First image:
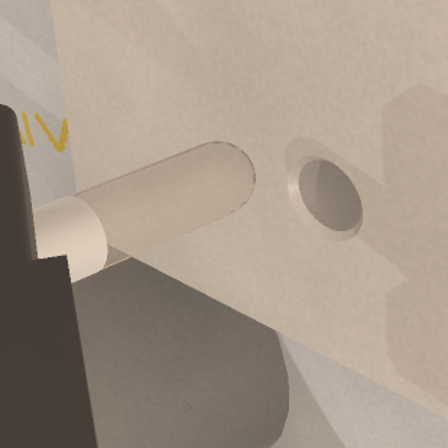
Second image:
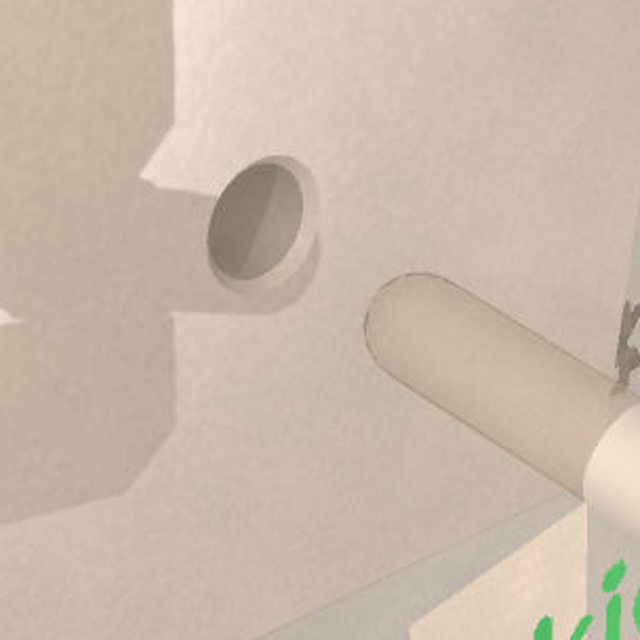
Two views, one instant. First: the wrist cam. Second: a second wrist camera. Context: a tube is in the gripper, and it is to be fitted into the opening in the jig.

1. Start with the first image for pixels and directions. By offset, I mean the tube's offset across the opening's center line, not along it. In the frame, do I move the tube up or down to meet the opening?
down
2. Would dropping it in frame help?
Yes
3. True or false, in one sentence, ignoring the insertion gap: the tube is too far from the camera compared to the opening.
True, it is too far from the camera.
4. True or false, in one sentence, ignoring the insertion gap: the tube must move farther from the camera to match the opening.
False, it must not move farther from the camera.
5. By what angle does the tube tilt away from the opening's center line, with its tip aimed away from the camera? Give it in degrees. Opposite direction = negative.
3
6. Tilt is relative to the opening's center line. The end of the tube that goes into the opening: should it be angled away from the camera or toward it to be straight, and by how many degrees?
Toward the camera, 3°
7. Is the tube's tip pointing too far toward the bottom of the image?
Yes
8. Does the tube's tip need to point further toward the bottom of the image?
No
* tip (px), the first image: (243, 168)
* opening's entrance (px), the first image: (324, 198)
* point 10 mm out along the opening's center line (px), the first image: (265, 235)
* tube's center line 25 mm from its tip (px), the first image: (76, 236)
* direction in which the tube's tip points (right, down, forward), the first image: [0.83, -0.32, 0.46]
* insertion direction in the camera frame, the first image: [0.80, -0.43, 0.43]
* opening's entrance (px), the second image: (265, 226)
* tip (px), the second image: (381, 304)
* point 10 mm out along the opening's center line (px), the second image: (359, 272)
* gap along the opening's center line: 7 mm
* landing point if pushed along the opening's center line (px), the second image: (319, 273)
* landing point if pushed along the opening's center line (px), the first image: (283, 144)
